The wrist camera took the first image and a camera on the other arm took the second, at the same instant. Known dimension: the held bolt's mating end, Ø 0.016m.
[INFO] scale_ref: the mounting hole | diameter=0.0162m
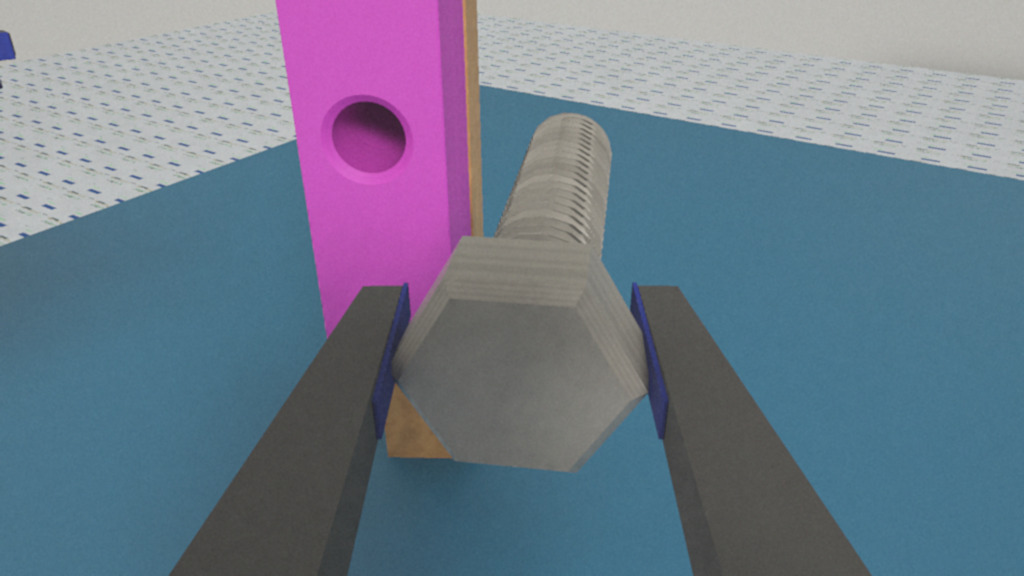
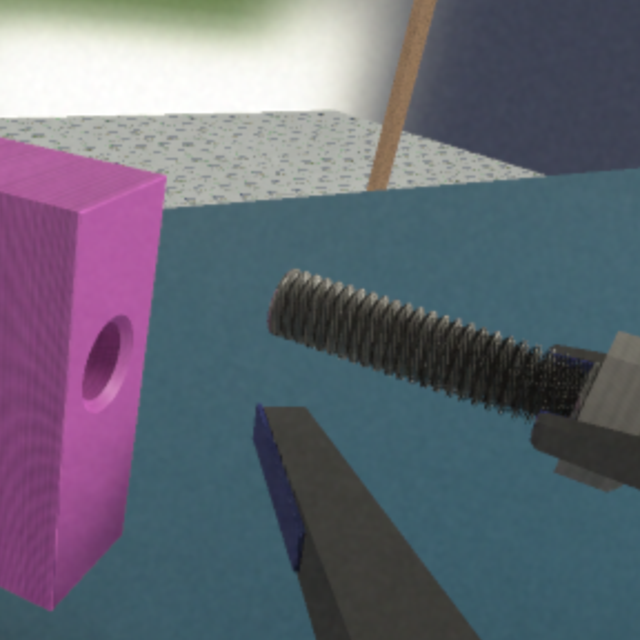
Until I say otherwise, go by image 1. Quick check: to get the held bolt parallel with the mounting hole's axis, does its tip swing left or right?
left
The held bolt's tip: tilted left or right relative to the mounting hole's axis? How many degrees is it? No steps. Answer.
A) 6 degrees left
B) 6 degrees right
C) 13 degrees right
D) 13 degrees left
B
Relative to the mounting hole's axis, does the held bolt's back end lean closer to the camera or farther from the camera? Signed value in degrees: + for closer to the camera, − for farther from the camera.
-2
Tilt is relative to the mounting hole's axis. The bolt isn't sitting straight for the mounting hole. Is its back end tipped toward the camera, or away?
Away
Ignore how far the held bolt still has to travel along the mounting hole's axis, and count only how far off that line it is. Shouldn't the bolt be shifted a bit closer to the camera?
No
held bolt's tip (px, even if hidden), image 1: (570, 152)
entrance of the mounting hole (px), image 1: (367, 141)
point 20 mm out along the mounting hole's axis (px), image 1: (346, 174)
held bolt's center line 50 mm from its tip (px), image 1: (539, 280)
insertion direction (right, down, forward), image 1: [0.03, -0.51, 0.86]
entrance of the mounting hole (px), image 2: (108, 364)
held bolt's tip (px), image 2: (282, 301)
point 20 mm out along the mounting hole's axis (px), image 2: (201, 395)
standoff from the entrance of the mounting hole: 20.1 mm
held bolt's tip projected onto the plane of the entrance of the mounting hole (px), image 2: (201, 278)
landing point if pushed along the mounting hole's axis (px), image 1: (567, 120)
